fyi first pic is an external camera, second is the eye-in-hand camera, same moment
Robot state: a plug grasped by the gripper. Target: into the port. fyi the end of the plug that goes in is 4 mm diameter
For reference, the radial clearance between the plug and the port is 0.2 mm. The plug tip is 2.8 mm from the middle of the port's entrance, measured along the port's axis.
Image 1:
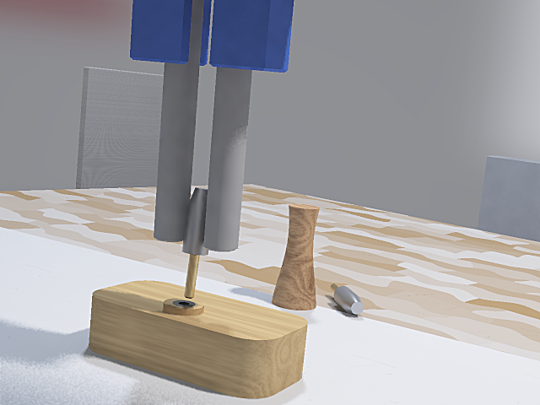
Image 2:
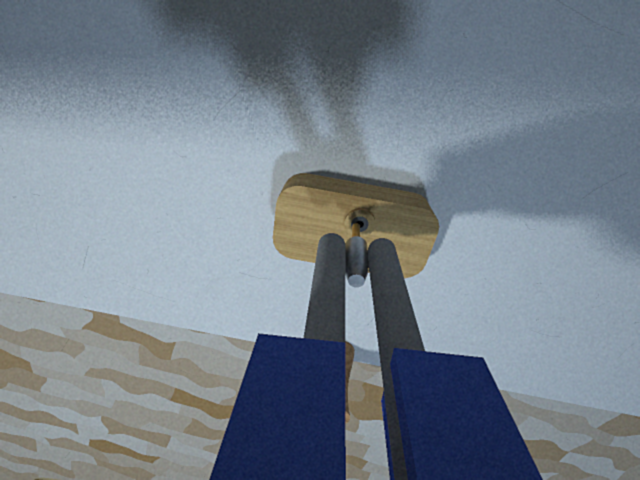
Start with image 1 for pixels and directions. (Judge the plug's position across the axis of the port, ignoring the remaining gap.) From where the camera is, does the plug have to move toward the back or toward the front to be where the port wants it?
back

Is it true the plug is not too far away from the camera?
Yes

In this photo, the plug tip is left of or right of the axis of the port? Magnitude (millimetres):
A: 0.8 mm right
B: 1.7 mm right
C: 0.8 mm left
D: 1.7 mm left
B

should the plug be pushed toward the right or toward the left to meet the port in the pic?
toward the left

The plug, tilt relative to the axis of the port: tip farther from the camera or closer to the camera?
closer

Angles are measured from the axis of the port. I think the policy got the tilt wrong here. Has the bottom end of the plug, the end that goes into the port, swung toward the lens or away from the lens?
toward

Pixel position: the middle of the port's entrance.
(183, 303)

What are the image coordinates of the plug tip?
(188, 297)

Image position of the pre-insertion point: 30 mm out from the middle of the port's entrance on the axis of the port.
(190, 229)

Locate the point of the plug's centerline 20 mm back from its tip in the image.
(195, 247)

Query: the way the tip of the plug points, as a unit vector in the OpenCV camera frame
[-0.14, 0.99, 0.07]

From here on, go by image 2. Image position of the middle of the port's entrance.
(359, 224)

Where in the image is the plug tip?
(356, 226)

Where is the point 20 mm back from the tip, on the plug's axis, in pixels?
(356, 248)

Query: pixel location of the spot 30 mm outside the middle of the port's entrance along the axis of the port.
(362, 253)

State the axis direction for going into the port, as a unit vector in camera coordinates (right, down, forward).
[0.07, -0.48, 0.88]

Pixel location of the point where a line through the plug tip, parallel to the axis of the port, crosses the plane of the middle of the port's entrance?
(356, 223)

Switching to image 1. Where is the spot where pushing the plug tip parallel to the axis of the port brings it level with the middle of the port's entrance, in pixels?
(188, 304)
